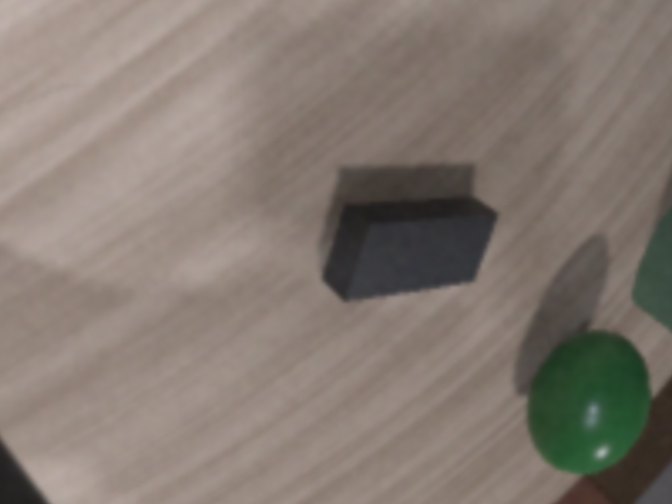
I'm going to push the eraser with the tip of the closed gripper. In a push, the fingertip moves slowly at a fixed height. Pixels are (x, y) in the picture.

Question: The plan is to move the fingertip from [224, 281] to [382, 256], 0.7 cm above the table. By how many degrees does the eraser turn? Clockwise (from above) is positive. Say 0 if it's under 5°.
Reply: 0

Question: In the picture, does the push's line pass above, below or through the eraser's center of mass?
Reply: Through it

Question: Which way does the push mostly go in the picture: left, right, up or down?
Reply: right
